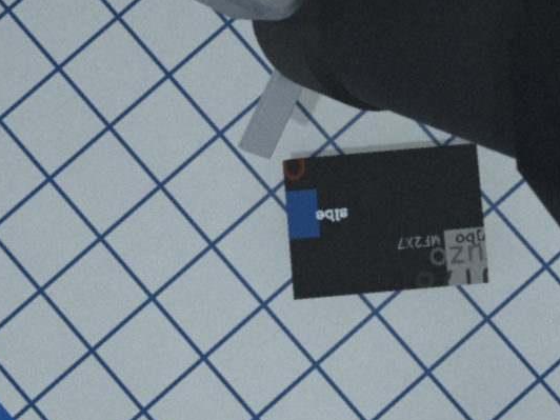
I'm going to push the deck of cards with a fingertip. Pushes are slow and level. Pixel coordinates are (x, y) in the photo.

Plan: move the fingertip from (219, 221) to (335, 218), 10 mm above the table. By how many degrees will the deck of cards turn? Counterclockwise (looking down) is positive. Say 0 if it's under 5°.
0
